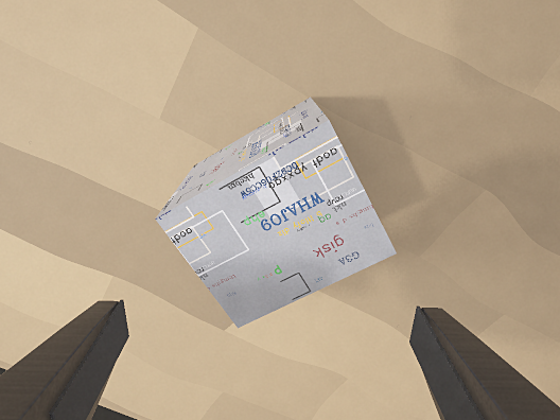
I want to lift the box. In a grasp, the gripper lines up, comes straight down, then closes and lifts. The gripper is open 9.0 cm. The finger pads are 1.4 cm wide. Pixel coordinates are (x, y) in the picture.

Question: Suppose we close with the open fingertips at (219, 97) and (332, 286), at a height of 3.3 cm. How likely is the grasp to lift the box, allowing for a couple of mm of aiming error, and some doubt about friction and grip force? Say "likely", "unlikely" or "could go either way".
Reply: likely
